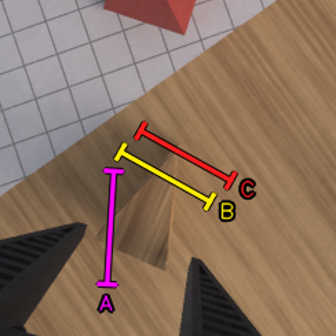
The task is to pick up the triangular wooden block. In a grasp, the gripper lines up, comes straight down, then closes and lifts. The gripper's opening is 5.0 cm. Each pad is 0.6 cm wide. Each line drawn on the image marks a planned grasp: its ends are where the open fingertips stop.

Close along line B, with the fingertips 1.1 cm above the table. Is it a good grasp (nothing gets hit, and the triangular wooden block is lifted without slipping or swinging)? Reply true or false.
true
